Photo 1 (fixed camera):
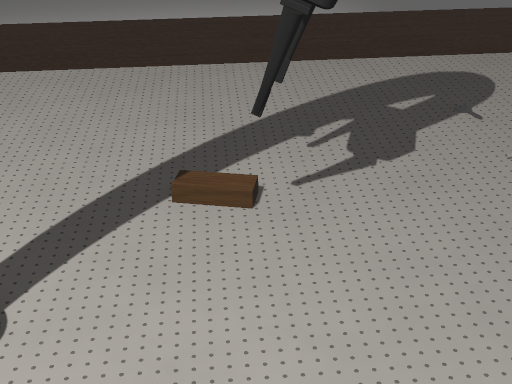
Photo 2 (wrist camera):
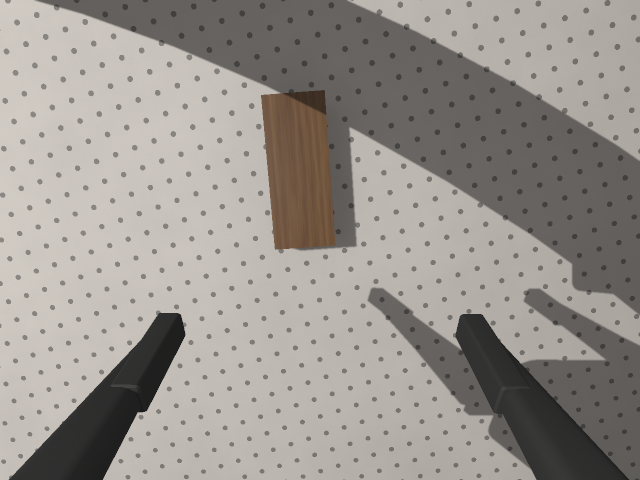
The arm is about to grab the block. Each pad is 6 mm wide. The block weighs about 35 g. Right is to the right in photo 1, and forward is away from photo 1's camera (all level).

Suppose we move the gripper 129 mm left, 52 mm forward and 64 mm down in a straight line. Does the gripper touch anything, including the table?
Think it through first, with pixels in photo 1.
Path of the gripper's tip: (267, 96) to (147, 136)
Height above the table: 111 mm to 47 mm
Nothing is in the way.
Answer: No
